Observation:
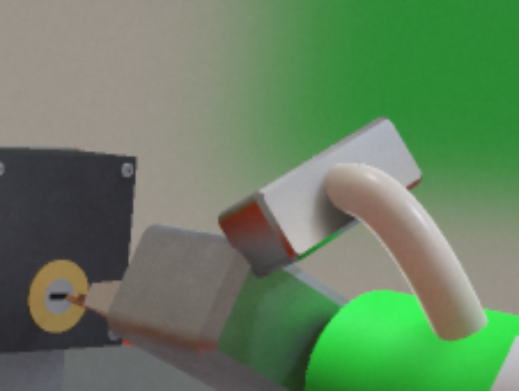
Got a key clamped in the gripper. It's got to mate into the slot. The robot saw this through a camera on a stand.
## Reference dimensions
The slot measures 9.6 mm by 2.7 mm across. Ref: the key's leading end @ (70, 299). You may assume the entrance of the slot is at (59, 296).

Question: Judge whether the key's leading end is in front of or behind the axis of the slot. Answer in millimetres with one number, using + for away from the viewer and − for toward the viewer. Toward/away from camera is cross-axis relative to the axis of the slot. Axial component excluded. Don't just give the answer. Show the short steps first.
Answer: Tip at (70, 299), slot at (59, 296)
Gap along the axis ≈ 8.3 mm
Pushed straight in, it lands at (59, 296)
Its miss has a component of 0.1 px toward the viewer
Scale that way ≈ 1.95 px/mm
Offset = 0.1 / 1.95 = 0.1 mm
Answer: -0.1
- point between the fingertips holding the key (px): (121, 312)
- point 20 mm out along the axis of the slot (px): (88, 304)
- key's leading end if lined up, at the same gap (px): (71, 299)
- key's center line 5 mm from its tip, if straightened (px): (78, 301)
